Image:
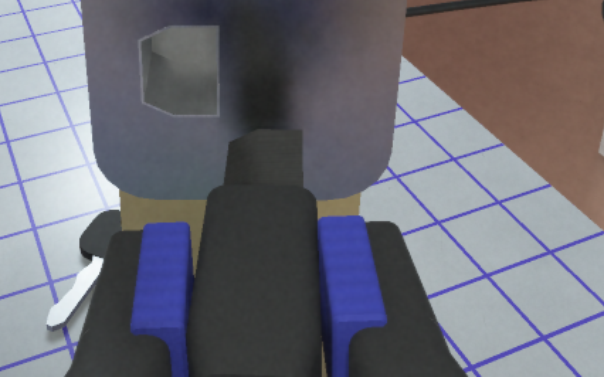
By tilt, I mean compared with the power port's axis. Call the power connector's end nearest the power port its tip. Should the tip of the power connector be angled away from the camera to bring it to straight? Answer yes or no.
no
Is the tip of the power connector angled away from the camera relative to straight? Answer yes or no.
yes
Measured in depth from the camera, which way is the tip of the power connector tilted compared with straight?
Away from the camera
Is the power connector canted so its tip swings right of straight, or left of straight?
Right
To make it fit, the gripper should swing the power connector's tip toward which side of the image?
Left
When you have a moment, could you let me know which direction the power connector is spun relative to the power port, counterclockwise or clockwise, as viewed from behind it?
Counterclockwise
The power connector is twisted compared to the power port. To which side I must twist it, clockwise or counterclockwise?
Clockwise
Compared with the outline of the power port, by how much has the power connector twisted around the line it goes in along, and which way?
Anticlockwise, 2.5°.
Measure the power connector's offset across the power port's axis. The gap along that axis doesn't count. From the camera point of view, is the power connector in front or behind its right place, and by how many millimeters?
Behind, 14.0 mm
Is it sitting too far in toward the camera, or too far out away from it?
Too far out away from it
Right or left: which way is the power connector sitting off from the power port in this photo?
right
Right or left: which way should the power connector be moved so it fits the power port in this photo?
left
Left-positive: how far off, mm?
-15.3 mm
